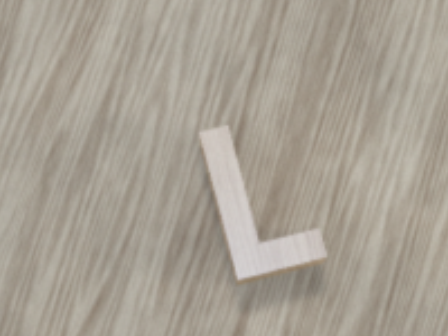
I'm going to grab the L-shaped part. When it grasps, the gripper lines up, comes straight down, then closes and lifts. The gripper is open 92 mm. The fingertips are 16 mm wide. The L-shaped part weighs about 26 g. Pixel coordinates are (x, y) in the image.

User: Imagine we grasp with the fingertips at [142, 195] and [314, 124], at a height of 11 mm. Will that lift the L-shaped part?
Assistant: Yes
